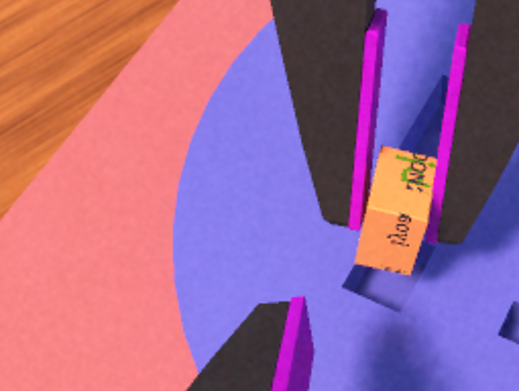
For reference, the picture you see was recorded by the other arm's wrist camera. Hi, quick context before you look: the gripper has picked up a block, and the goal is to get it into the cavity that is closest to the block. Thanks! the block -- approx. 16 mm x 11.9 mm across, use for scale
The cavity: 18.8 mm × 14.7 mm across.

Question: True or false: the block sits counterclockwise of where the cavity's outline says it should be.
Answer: True.
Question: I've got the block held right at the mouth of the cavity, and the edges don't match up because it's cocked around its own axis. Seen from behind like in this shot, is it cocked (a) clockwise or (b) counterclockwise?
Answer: b
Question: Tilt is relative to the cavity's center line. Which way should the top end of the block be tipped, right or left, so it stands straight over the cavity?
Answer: It should be tipped left.
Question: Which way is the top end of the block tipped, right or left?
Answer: It's tipped right.
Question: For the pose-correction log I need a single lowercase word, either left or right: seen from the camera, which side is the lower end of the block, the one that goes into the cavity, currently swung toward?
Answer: left
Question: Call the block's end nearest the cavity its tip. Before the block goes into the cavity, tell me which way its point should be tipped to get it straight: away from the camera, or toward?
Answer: Away
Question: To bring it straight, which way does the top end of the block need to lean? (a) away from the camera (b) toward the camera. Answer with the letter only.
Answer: b
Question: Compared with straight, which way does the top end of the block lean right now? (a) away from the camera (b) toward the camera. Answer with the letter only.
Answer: a
